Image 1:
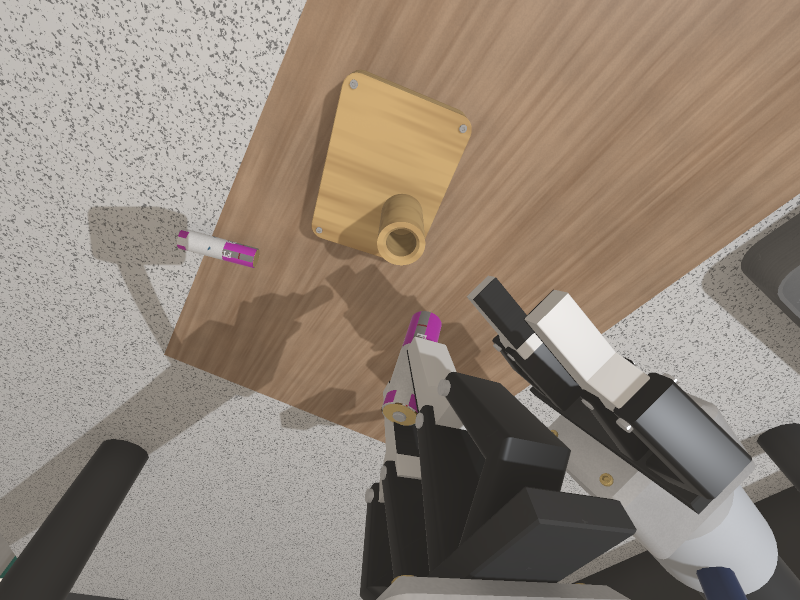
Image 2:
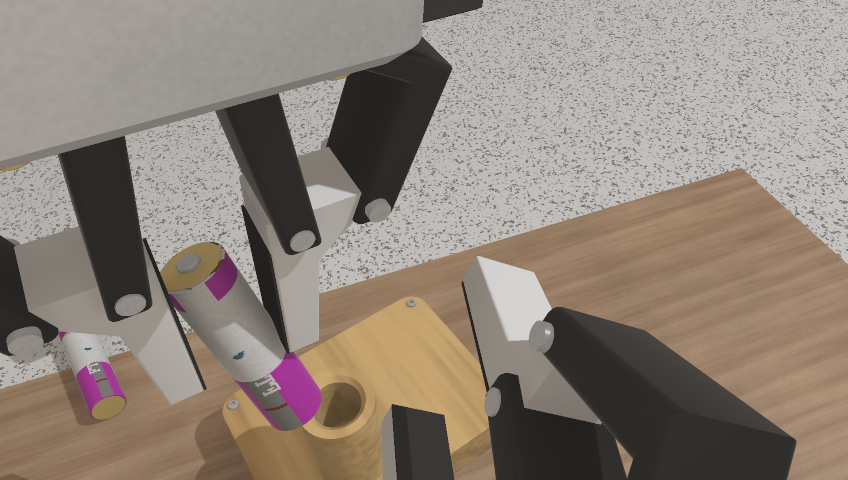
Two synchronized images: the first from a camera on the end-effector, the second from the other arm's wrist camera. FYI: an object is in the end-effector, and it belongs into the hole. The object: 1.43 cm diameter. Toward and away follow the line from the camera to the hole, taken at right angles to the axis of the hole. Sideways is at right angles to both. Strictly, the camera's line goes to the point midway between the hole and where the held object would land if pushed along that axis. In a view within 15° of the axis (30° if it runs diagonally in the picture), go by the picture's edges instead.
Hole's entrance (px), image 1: [401, 244]
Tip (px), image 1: [426, 322]
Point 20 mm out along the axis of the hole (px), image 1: [400, 264]
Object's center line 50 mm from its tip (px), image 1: [399, 415]
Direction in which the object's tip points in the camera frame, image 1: [0.25, -0.64, 0.73]
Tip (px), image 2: [295, 405]
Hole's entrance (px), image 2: [335, 401]
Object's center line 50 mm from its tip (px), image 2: [190, 265]
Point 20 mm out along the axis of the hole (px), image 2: [325, 367]
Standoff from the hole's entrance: 39.3 mm
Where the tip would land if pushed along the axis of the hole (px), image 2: [322, 472]
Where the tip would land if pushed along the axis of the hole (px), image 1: [423, 276]
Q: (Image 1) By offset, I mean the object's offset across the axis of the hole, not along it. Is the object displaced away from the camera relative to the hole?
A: Yes
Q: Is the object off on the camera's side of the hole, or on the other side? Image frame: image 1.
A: the other side
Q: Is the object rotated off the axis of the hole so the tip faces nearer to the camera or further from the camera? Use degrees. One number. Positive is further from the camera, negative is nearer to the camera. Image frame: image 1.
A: -3
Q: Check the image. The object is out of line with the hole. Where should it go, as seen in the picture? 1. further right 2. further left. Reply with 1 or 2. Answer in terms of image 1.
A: 2
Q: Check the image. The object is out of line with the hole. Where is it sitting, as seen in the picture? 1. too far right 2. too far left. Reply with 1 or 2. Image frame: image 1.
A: 1
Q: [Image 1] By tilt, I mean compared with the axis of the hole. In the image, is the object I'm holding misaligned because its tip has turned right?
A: Yes
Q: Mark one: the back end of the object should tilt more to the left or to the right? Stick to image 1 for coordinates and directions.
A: right
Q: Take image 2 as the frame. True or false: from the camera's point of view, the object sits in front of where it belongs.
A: True
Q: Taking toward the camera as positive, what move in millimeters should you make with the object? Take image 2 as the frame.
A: -20.4 mm
